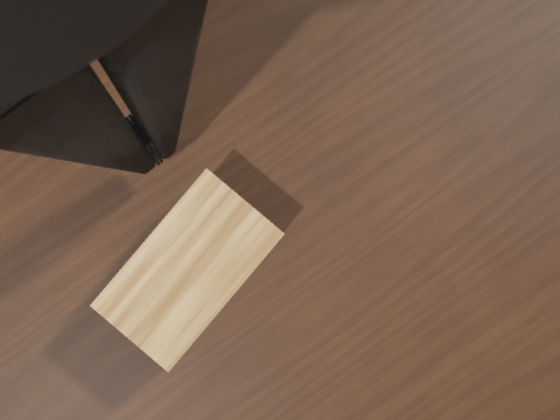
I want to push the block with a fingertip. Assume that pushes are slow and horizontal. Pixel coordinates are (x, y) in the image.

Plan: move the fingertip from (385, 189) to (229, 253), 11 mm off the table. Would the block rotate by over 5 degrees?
No.
